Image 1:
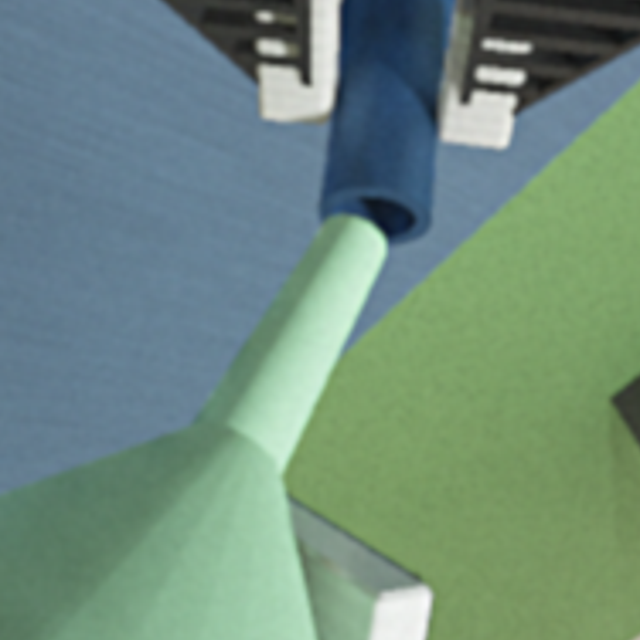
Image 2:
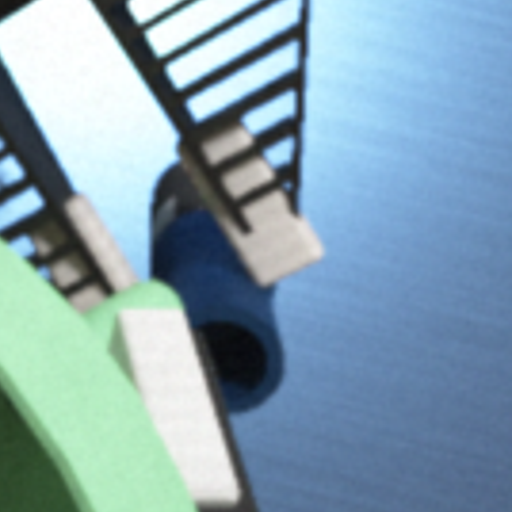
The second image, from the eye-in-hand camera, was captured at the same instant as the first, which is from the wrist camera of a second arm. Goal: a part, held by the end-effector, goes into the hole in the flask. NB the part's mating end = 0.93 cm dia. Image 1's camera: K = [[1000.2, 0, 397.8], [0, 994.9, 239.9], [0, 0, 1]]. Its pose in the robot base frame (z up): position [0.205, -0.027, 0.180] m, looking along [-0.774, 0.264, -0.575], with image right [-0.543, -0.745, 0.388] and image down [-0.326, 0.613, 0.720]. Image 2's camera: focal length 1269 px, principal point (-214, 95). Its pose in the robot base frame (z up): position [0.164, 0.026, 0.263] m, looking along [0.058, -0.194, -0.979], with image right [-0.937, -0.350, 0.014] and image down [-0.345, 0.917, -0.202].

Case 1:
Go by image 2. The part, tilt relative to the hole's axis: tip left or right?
Right

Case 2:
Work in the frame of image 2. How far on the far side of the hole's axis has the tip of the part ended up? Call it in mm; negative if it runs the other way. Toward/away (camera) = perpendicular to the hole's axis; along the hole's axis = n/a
-10.4

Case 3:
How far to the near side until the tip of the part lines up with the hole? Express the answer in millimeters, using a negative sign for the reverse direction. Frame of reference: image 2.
-10.4

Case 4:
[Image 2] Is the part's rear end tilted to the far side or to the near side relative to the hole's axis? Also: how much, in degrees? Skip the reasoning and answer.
3° to the near side
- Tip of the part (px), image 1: (353, 240)
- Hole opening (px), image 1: (374, 218)
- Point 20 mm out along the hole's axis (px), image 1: (360, 366)
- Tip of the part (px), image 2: (152, 311)
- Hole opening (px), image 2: (223, 360)
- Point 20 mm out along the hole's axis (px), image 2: (232, 432)
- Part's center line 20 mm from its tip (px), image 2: (77, 366)
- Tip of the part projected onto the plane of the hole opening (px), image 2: (152, 281)
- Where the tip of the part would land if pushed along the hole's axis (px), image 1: (362, 160)
